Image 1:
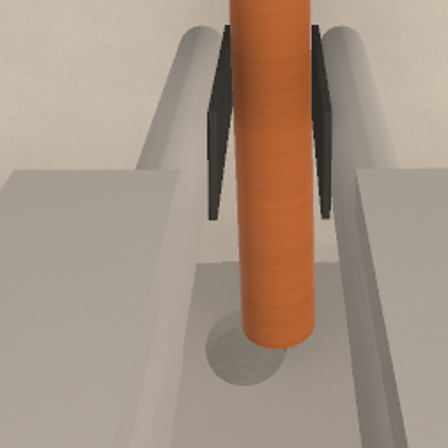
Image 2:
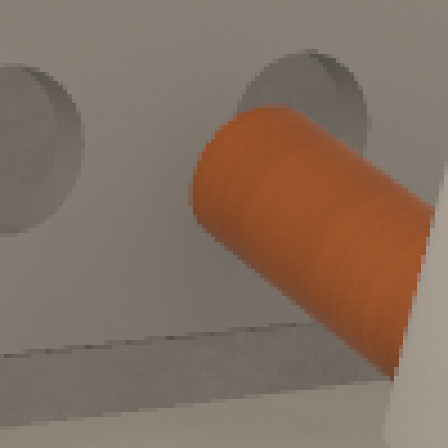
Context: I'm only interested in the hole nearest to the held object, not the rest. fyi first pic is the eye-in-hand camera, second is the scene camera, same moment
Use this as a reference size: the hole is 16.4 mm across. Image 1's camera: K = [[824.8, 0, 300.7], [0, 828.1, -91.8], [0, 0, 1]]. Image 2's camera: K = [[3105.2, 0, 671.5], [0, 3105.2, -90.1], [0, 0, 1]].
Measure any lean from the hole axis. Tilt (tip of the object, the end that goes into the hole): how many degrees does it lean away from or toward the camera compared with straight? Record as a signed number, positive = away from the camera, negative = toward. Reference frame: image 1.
-16°
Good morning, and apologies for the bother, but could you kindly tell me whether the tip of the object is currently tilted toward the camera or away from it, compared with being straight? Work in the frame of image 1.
Toward
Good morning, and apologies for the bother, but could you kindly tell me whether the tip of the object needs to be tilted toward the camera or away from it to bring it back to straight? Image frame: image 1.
Away
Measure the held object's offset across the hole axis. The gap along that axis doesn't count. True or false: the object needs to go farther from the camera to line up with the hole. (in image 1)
False
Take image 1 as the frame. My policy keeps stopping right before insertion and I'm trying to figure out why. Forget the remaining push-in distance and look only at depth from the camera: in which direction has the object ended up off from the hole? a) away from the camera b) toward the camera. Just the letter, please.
a
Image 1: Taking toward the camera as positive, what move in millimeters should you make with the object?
3.5 mm
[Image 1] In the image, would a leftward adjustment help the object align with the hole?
Yes
